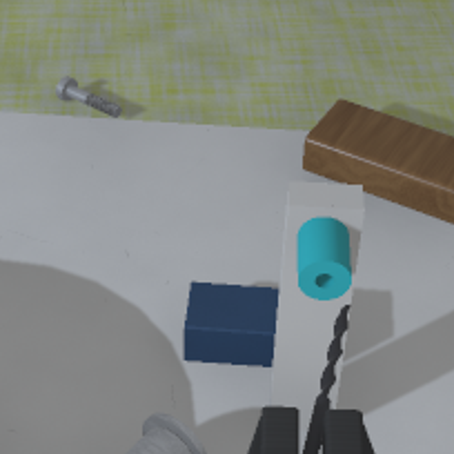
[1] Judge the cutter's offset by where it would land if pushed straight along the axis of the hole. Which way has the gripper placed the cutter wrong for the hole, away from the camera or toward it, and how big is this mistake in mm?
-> Away from the camera, 5.3 mm.

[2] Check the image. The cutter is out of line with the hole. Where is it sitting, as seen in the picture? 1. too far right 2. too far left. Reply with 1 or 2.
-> 1

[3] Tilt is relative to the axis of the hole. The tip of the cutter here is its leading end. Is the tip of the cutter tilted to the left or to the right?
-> The tip is tilted to the right.

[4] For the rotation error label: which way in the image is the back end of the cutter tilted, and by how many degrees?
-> Left, 12°
